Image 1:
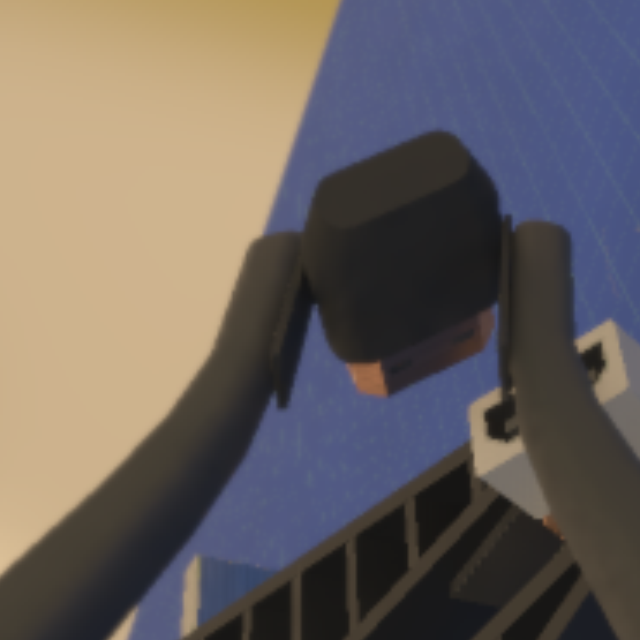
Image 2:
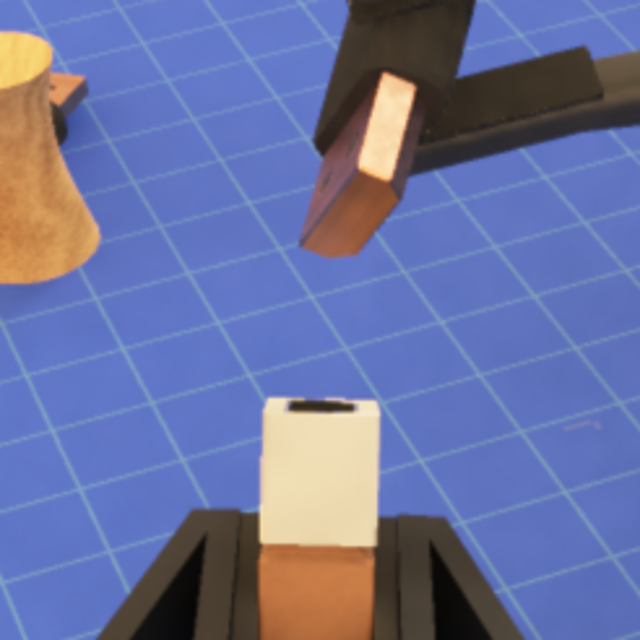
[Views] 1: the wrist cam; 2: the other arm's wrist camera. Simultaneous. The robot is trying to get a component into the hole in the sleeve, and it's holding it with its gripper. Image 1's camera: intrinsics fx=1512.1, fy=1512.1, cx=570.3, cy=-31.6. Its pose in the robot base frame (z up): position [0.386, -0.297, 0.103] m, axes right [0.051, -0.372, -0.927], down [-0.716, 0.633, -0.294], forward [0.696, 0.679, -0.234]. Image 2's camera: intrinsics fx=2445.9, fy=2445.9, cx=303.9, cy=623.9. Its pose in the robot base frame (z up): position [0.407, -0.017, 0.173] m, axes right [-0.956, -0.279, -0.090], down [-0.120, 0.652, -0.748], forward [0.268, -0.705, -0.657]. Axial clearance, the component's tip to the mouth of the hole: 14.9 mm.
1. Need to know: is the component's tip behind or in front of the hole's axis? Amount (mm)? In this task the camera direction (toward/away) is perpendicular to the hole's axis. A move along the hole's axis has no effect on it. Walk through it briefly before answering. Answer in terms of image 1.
Image 1: tip at (426,356), hole at (545,397)
Image 2: tip at (352,219), hole at (322,406)
Let g be the gap along the axis, d the offset away from image 1's camera, and s the offset downward in image 1
s ≈ 4.0 mm
In image 1 it looks 11.1 mm out along the axis: 0.74 g + 0.67 d - 0.01 s = 11.1
In image 2 it looks 14.6 mm out along the axis: 1.0 g - 0.04 d - 0.06 s = 14.6
Solving: g = 14.8 mm, d = 0.2 mm
Final answer: behind, 0.2 mm
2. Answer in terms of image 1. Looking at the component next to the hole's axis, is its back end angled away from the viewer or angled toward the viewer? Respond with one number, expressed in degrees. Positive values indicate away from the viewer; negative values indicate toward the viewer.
-28
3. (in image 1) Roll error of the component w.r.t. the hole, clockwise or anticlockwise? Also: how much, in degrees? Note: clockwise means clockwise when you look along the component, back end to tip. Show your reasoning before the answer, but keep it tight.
Across its tip, its midline runs from (357,389) to (493,324)
Matched to the hole, that would run from (352,371) to (499,340)
So it's rolled about 16° anticlockwise
Final answer: anticlockwise, 16 degrees
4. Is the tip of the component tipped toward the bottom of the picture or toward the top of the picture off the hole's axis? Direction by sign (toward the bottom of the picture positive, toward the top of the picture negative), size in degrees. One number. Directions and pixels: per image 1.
19
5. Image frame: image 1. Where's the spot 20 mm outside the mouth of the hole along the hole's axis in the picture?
(419,294)
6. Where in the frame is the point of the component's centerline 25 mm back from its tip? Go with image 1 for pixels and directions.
(397,202)
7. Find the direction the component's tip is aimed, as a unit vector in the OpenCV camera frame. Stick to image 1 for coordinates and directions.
[0.03, 0.69, 0.73]
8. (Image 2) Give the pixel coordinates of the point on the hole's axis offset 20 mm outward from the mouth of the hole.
(329,153)
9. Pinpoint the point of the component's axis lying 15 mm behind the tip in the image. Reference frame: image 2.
(395,64)
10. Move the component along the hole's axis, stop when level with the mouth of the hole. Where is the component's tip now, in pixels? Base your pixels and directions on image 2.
(346,410)
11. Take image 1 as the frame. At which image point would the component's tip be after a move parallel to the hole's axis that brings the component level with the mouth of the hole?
(520,429)
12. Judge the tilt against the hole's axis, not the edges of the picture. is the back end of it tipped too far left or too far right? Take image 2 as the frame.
right
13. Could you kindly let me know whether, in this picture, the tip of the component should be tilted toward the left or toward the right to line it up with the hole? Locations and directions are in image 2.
The tip should be tilted toward the right.
